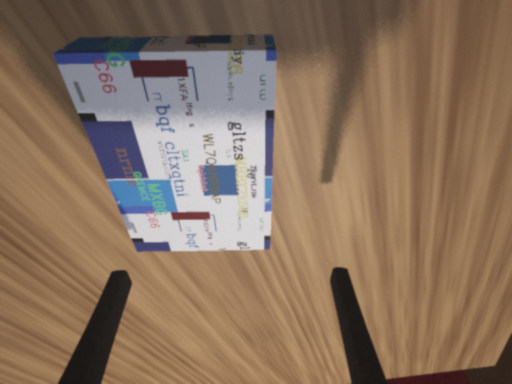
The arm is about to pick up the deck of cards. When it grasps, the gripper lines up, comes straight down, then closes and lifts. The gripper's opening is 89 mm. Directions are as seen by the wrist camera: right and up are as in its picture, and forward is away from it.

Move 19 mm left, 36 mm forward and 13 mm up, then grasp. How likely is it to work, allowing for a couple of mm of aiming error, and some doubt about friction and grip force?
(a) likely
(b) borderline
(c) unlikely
b

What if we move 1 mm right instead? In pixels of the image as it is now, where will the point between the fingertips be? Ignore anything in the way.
[233, 275]

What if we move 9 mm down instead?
[230, 295]

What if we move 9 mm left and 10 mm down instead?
[211, 298]
